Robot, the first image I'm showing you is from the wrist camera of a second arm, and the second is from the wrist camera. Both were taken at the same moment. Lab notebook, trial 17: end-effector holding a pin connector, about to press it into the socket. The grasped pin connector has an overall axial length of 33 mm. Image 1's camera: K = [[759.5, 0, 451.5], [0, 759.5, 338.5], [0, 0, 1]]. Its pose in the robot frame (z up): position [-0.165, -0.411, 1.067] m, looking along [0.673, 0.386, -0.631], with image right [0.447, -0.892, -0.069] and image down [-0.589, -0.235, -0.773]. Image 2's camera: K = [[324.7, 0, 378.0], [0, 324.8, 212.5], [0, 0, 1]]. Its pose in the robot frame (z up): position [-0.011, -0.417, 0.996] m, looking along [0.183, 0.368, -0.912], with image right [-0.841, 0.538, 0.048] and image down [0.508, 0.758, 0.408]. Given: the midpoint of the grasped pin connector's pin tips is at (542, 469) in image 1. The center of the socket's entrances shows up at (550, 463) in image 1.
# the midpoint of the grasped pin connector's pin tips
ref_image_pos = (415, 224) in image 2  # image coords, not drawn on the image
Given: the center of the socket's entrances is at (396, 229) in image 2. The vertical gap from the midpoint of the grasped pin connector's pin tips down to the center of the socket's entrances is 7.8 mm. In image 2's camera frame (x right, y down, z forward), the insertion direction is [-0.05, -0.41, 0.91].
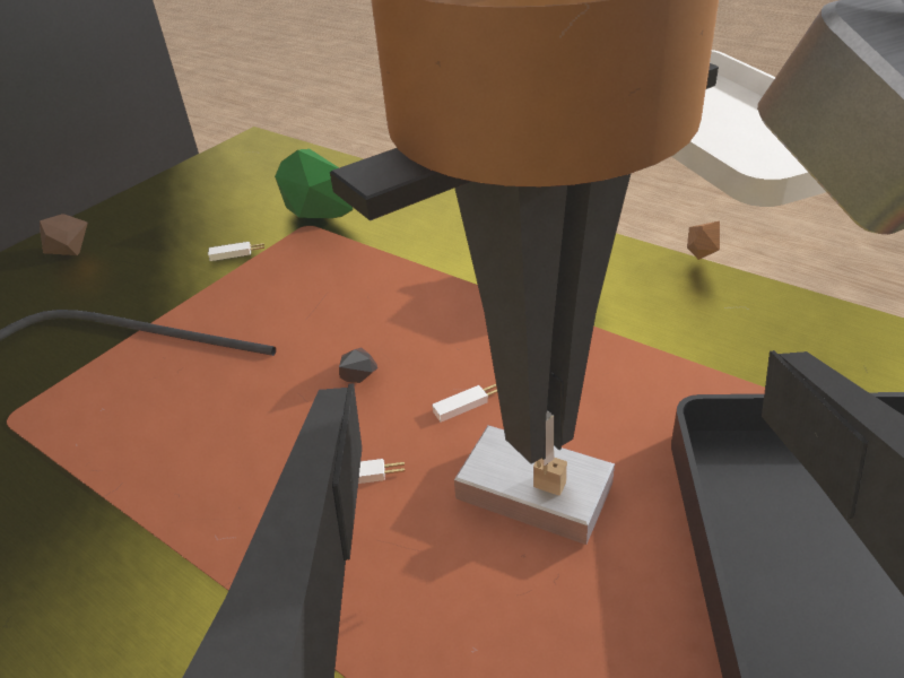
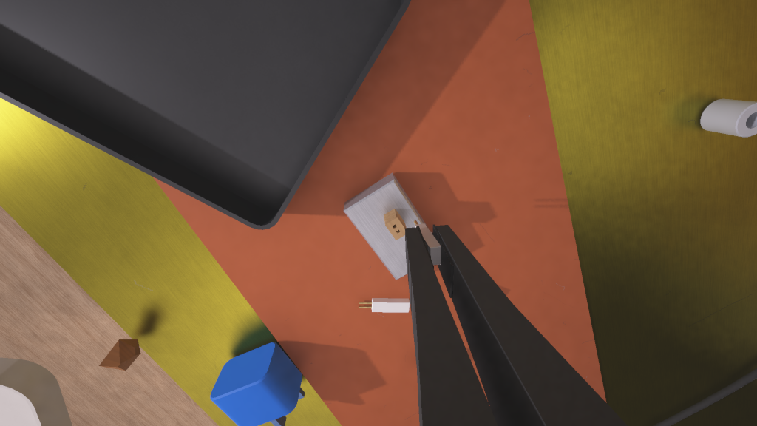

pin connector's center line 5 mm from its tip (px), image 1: (541, 461)
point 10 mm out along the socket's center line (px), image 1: (550, 445)
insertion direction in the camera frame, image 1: [0.07, 0.77, 0.63]
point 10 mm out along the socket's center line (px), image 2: (398, 238)
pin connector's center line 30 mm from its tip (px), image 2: (433, 252)
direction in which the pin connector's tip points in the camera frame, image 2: [-0.13, -0.33, 0.93]
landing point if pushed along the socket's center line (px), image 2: (412, 218)
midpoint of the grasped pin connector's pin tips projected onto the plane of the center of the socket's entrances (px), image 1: (542, 483)
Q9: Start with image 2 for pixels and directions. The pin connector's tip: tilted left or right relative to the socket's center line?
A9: left
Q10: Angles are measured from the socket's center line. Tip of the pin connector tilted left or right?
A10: Left
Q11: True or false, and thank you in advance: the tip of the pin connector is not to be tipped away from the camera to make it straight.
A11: True
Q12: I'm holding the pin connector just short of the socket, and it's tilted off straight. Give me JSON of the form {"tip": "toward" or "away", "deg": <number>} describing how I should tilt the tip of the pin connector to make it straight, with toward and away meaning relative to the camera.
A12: {"tip": "toward", "deg": 3.0}
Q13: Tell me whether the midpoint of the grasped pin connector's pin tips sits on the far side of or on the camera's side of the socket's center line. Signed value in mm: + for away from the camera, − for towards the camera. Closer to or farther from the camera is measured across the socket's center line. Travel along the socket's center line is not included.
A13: -3.6
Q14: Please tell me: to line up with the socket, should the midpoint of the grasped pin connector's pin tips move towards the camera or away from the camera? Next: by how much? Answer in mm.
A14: away, 3.6 mm
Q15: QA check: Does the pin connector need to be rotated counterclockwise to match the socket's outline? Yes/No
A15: Yes
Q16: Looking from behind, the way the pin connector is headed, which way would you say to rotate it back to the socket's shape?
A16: Counterclockwise.
